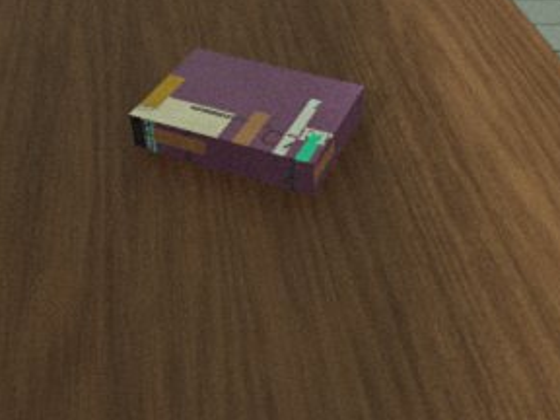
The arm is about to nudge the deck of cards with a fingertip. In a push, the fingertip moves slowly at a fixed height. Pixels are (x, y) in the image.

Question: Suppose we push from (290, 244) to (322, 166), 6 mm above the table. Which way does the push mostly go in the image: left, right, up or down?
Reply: up

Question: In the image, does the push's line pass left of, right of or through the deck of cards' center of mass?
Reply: Right of it

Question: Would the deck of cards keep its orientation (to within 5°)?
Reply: No.
